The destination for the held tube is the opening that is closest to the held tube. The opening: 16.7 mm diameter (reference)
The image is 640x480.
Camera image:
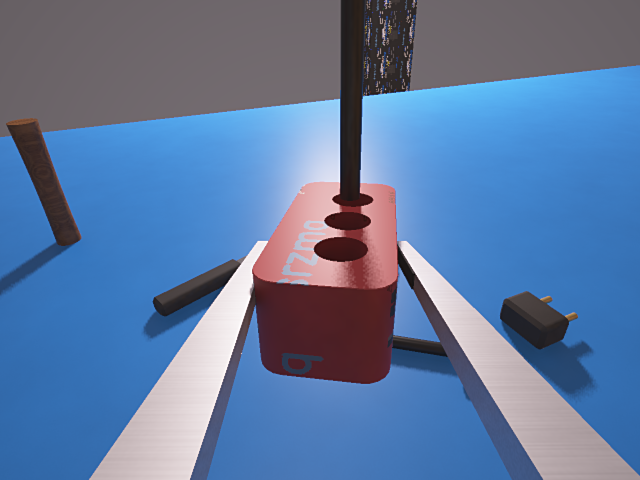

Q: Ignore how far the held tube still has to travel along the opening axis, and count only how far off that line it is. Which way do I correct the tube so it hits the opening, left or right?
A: right
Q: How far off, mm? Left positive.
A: 1 mm
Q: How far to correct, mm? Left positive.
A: -1 mm
